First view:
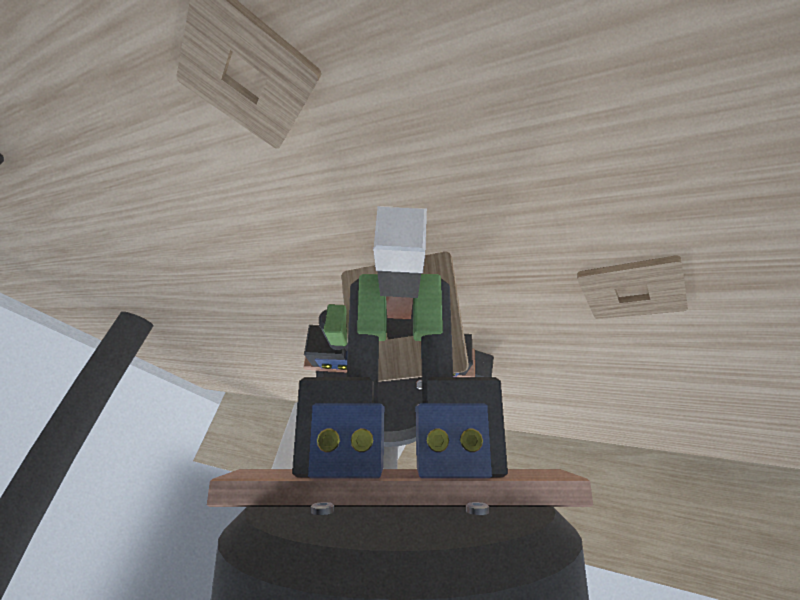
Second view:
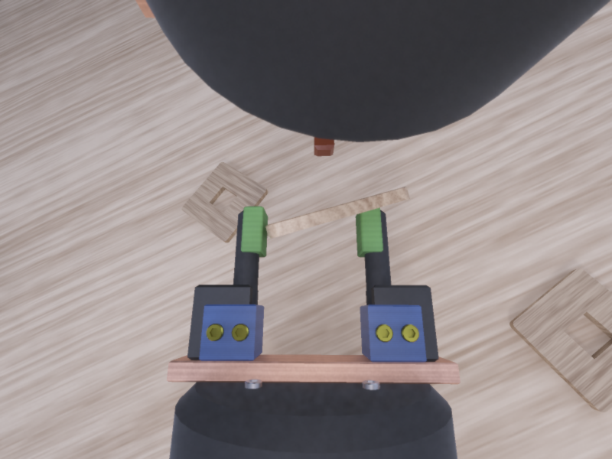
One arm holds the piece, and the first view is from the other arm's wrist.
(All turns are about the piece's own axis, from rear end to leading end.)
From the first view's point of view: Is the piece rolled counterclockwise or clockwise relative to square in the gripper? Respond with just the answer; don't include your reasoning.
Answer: counterclockwise
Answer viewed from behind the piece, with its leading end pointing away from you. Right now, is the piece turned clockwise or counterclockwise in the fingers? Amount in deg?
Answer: clockwise, 11°
